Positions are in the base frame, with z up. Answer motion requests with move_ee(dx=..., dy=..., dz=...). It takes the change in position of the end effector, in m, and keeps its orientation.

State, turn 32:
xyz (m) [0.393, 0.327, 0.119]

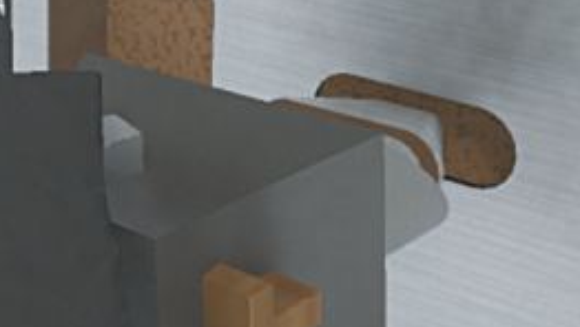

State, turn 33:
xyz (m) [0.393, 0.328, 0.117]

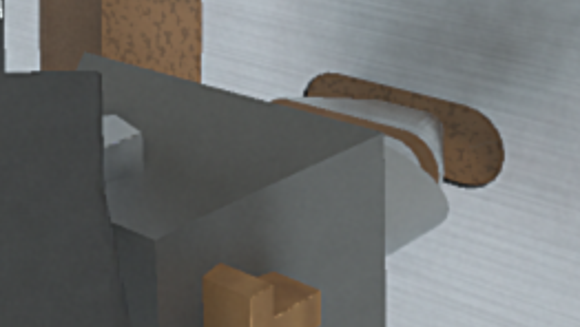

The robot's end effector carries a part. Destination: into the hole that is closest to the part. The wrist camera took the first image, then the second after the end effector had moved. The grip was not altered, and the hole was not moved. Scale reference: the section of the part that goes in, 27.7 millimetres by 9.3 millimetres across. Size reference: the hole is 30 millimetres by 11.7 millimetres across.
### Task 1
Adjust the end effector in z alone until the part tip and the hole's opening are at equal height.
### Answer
move_ee(dx=0.000, dy=0.000, dz=-0.001)
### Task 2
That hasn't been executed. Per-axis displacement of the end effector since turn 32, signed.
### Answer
[0.000, 0.001, -0.002]
